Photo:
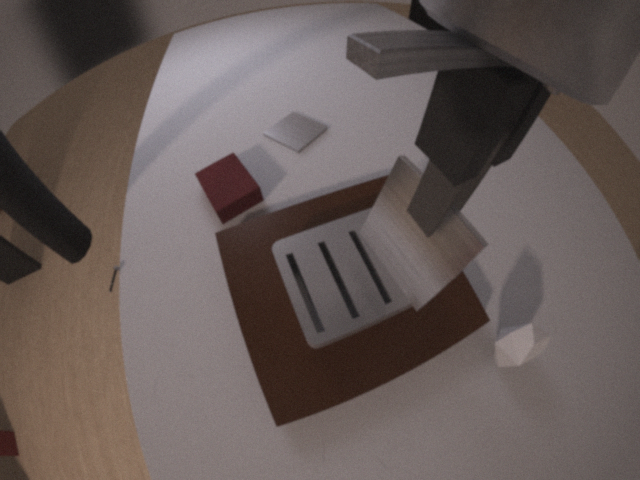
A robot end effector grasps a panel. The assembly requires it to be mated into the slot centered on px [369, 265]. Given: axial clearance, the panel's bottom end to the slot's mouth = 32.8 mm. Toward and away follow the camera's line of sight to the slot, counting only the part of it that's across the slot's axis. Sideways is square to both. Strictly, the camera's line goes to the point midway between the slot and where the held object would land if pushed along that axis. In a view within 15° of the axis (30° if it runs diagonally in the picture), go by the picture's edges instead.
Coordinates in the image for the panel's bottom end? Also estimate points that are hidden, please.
(389, 268)

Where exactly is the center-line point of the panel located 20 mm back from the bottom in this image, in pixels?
(403, 250)

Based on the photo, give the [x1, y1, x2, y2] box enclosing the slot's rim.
[348, 229, 392, 304]

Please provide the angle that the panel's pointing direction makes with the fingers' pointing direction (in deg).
18

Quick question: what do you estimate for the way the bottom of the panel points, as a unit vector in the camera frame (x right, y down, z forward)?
[-0.23, 0.62, 0.75]

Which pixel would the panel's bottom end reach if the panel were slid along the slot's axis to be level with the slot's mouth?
(380, 285)

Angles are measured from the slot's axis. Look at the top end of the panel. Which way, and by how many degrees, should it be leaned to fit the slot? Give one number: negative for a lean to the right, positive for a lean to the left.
+6°

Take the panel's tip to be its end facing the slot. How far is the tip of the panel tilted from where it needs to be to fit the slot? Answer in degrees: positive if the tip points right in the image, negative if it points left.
-6°

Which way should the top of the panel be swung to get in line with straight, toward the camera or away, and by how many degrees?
Toward the camera, 17°

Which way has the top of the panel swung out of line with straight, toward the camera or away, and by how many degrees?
Away from the camera, 17°

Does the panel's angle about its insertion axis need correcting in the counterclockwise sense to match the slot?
No.

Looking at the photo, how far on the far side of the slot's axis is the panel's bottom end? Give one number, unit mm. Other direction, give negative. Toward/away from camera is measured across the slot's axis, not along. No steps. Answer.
-11.0
